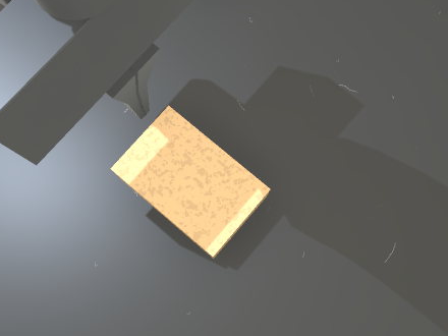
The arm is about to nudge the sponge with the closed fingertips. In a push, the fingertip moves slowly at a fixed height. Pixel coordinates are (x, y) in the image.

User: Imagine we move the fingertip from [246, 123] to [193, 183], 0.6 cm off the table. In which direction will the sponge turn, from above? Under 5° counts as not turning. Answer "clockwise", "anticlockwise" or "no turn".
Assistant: no turn
